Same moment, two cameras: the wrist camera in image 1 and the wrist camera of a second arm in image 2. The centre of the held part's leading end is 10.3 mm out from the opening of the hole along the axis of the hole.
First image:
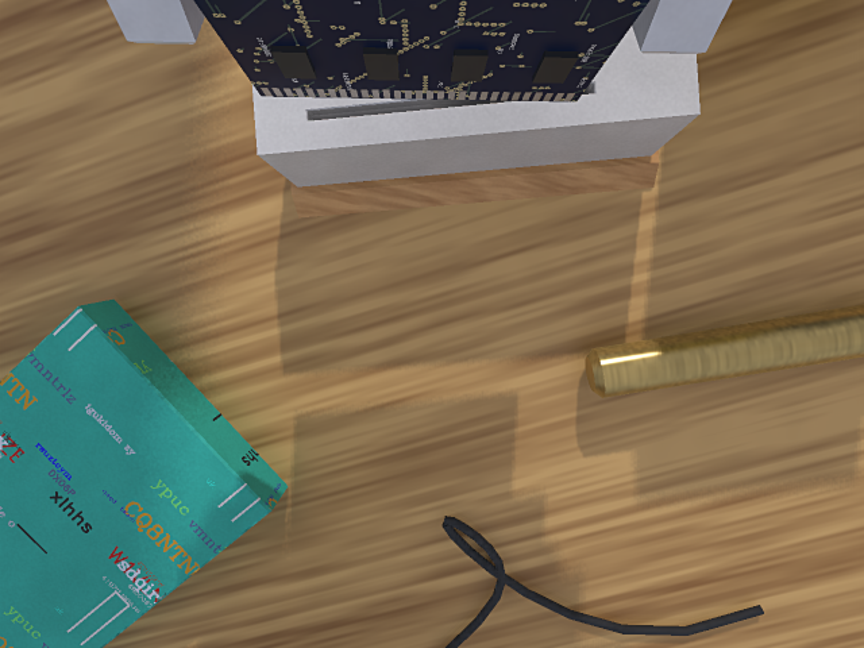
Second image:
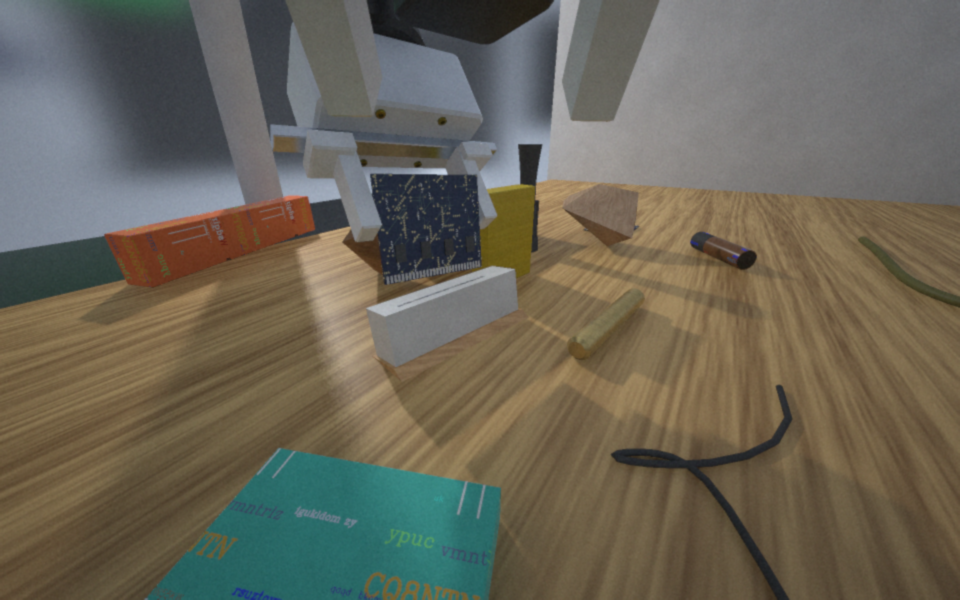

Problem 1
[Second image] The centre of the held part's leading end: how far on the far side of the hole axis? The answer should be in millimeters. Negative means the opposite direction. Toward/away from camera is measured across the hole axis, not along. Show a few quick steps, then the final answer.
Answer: The second image: leading end at (437, 275), hole at (445, 289)
The first image: leading end at (420, 95), hole at (448, 101)
Let g be the gap along the axis, d the offset away from the second image's camera, and s the offset to the right in the second image
s ≈ -3.0 mm
In the second image it looks 8.4 mm out along the axis: 0.96 g + 0.28 d = 8.4
In the first image it looks 1.5 mm out along the axis: 0.38 g + 0.77 d - 0.51 s = 1.5
Solving: g = 10.2 mm, d = -5.1 mm
Answer: -5.1
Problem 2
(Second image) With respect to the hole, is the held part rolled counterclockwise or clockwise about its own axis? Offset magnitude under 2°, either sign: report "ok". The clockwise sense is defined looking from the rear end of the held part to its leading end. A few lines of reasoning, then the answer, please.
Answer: Across its leading end, its midline runs from (386, 284) to (479, 267)
Matched to the hole, that would run from (388, 285) to (477, 266)
So it's rolled about 5° clockwise
Answer: clockwise
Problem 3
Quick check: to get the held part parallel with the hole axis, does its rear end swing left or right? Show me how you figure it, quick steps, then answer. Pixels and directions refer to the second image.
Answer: Leading end at (437, 275)
50 mm back along its center line: (428, 176)
If it were straight, that would be at (421, 176)
The difference has a component of 7.0 px right
At about 2.03 px/mm, that's 7.0 / 2.03 = 3.4 mm
Its rear end leans asin(3.4 / 50) = 4° that way, so its leading end points left
Answer: left
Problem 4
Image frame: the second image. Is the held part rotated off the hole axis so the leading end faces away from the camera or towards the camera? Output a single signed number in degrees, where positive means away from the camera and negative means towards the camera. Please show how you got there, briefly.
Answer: If it were straight, the held part would be seen about 76° from end-on
It's seen about 79° from end-on
Its rear end leans 79 - 76 = 3° away from the camera, so its leading end points towards the camera
Answer: -3
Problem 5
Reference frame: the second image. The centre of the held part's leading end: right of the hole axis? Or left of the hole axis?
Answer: left
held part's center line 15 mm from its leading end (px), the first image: (420, 55)
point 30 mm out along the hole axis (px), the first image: (443, 19)
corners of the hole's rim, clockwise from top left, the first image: (308, 110), (592, 82), (593, 93), (309, 120)
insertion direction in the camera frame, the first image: [0.06, -0.01, 1.00]
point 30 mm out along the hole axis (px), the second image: (437, 236)
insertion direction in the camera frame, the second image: [0.11, 0.94, 0.32]
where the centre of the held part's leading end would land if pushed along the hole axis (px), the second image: (440, 293)
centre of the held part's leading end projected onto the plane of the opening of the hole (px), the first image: (424, 116)
